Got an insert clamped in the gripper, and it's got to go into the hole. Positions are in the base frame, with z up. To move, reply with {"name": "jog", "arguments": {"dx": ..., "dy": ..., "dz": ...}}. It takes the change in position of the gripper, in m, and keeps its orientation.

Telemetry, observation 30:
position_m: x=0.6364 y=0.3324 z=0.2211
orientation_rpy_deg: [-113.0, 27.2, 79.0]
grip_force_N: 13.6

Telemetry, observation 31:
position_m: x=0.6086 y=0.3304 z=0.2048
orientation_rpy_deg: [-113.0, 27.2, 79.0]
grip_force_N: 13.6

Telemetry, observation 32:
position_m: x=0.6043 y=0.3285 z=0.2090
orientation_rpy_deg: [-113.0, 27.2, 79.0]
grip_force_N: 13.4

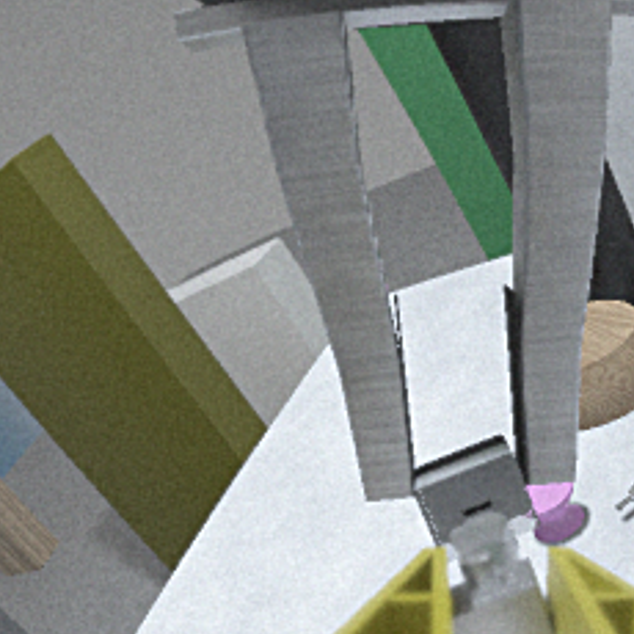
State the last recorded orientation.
[-113.0, 27.2, 79.0]
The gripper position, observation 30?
x=0.6364 y=0.3324 z=0.2211
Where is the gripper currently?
x=0.6043 y=0.3285 z=0.2090
